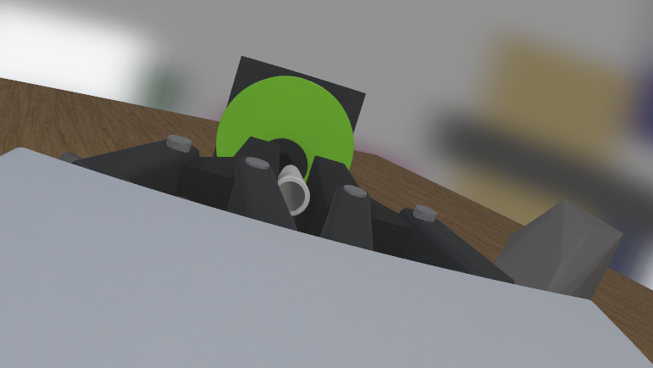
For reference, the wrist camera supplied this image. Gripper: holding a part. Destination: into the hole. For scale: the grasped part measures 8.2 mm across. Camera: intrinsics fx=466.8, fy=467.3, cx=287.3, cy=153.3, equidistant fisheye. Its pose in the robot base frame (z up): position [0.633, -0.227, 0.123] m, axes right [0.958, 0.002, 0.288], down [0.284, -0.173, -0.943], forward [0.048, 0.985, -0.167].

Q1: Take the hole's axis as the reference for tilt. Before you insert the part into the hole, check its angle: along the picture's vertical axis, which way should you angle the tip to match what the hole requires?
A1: Up
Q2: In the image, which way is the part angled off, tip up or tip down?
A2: Tip down
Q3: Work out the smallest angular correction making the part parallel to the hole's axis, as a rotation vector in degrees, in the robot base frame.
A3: [10, 0, 3]
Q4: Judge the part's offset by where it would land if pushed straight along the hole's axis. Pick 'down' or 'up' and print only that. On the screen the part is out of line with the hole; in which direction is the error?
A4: down
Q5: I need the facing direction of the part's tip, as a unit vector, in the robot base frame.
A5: [0.06, 0.98, -0.17]
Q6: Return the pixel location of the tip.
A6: (290,174)
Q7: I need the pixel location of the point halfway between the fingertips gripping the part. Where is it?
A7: (287,182)
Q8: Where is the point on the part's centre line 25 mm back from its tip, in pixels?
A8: (290,176)
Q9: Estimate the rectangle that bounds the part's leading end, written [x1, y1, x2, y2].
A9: [281, 165, 299, 183]
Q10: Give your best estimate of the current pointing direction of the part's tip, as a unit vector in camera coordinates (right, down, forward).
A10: [0.01, 0.00, 1.00]
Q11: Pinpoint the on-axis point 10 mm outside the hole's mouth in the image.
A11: (280,169)
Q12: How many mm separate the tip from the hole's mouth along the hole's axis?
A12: Can't tell exactly from nearly end-on: about 3 to 26 mm. A side view would help.
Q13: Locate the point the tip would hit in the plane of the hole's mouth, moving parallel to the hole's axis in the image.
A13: (290,168)
